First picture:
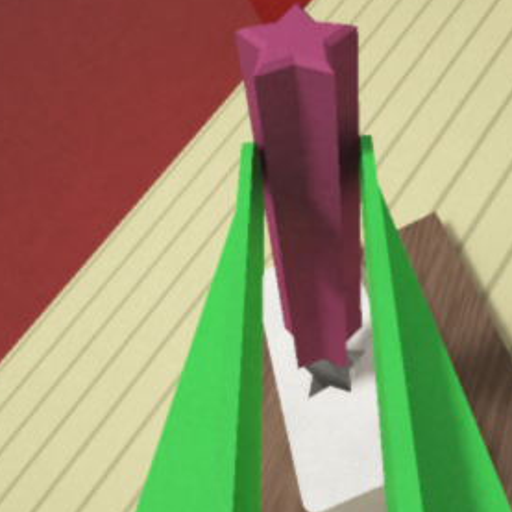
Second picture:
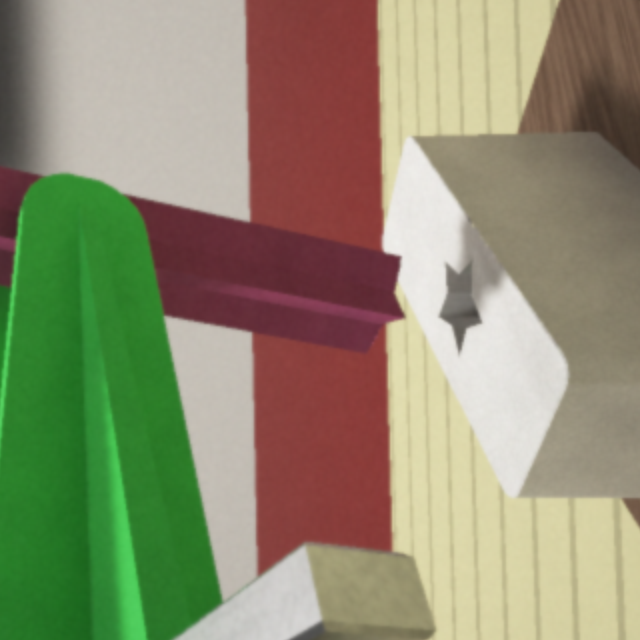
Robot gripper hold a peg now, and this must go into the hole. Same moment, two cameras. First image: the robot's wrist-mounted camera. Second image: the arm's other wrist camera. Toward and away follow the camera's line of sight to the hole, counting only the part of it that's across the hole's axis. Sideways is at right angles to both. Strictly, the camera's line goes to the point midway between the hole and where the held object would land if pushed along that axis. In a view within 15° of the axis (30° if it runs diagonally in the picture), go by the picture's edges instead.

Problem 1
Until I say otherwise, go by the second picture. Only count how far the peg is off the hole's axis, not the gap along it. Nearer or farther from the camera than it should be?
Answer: nearer

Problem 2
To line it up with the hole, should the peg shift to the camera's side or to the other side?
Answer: the other side

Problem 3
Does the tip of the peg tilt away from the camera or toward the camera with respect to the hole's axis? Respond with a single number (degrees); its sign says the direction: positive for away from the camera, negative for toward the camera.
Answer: 18

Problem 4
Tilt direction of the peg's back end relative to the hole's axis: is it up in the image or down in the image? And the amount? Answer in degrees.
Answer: Up, 11°

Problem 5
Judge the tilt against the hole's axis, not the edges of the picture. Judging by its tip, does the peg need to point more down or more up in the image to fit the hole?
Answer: up

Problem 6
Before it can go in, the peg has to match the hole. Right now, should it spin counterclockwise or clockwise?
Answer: clockwise

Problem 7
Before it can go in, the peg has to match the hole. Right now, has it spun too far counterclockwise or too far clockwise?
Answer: counterclockwise
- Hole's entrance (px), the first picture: [331, 366]
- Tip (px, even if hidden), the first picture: [323, 340]
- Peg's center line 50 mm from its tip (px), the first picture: [313, 234]
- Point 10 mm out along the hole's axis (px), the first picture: [318, 351]
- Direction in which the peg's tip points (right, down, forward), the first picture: [0.06, 0.65, 0.76]
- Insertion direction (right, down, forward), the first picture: [0.41, 0.62, 0.66]
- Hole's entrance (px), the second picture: [458, 303]
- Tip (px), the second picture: [379, 301]
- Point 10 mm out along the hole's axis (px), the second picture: [414, 303]
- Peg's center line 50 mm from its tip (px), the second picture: [171, 258]
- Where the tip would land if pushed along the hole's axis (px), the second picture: [472, 300]
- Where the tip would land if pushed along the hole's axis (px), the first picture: [349, 373]

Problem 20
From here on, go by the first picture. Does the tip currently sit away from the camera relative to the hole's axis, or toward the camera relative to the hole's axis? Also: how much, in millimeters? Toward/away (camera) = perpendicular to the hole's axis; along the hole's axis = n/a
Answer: Toward, 6.4 mm
